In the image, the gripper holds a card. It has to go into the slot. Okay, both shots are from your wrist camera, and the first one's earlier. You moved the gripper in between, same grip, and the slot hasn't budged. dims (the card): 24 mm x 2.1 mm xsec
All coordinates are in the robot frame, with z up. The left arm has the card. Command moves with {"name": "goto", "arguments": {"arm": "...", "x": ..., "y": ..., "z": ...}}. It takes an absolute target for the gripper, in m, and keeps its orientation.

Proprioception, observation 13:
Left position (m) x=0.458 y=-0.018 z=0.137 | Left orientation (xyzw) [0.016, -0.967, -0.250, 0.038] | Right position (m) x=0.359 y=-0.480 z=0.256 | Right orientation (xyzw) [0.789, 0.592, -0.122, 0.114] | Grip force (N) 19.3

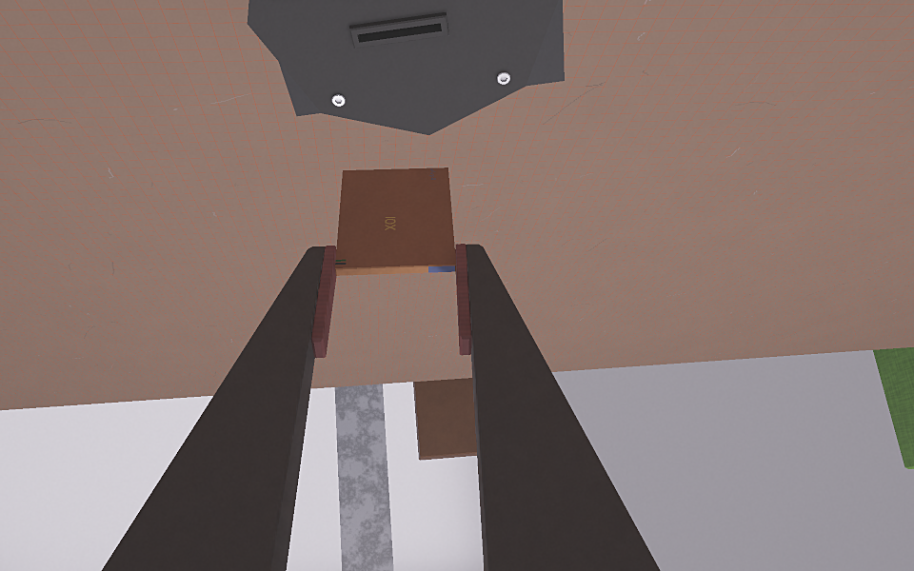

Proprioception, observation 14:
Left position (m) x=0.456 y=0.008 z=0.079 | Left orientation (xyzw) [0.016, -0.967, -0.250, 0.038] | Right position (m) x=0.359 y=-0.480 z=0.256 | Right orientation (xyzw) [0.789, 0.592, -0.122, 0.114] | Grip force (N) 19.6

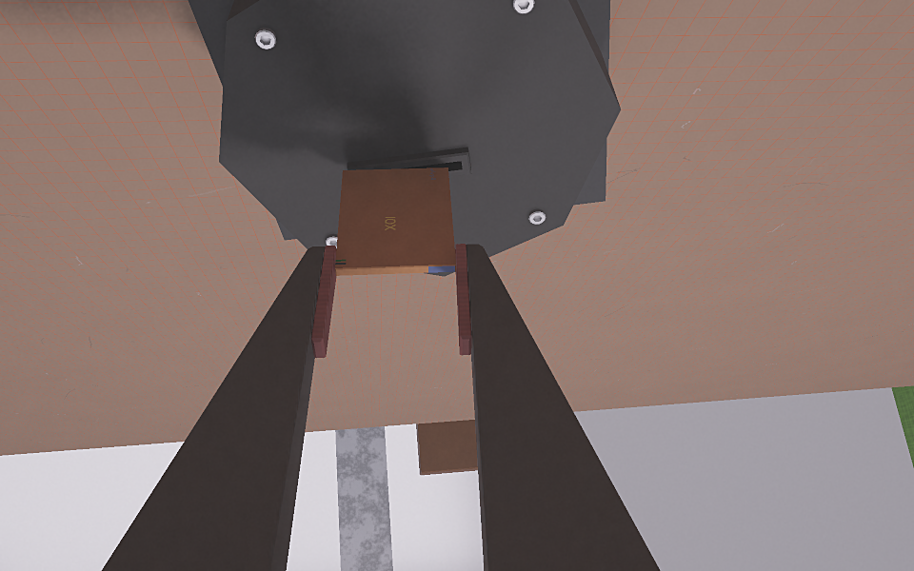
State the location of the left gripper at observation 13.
x=0.458 y=-0.018 z=0.137
